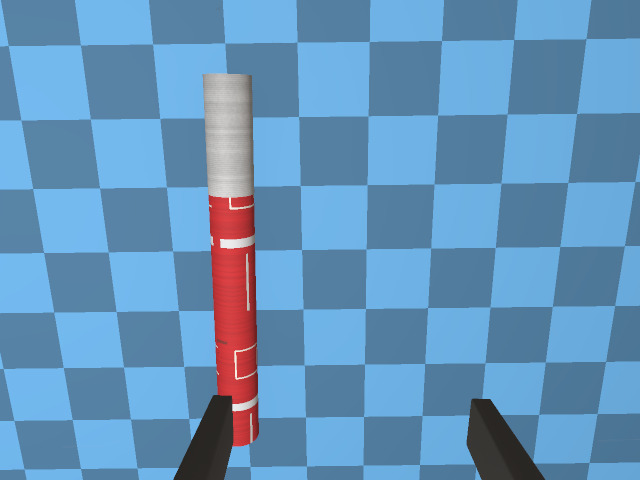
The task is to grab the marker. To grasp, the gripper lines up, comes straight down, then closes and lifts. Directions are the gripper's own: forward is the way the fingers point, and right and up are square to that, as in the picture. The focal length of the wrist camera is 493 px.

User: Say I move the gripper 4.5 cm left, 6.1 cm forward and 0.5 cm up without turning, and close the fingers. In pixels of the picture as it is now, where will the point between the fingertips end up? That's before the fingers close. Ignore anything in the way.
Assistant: (224, 308)

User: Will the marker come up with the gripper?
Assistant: Yes.

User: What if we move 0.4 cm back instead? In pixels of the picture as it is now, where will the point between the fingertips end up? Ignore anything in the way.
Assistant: (351, 429)

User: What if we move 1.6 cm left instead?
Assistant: (291, 419)
